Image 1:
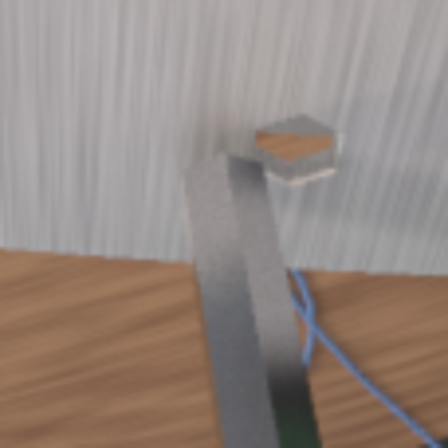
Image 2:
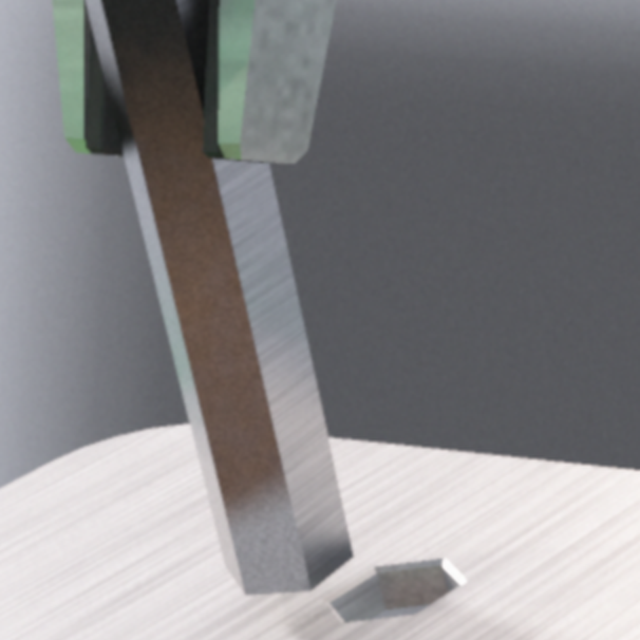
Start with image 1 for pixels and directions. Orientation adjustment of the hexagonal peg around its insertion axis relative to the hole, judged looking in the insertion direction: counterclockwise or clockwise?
clockwise
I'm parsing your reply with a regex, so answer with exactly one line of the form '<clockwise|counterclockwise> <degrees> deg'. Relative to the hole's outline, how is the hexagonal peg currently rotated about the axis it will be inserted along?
counterclockwise 3 deg
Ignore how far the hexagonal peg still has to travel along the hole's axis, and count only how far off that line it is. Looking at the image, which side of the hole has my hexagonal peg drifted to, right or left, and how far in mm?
Left, 9.2 mm
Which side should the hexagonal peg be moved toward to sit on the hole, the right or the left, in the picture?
right
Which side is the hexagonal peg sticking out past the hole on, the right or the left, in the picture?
left
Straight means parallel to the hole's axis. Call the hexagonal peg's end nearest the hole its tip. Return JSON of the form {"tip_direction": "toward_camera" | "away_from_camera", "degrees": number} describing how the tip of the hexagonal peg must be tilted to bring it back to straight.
{"tip_direction": "away_from_camera", "degrees": 6}
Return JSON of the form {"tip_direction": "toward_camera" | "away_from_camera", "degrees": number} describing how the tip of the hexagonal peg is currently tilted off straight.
{"tip_direction": "toward_camera", "degrees": 6}
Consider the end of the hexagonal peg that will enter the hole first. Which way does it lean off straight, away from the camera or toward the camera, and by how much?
Toward the camera, 6°
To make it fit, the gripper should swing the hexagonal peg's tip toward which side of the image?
Right
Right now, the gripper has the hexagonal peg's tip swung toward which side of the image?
Left
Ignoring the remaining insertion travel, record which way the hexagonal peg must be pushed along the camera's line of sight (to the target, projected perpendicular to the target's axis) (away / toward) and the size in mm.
Toward, 1.6 mm
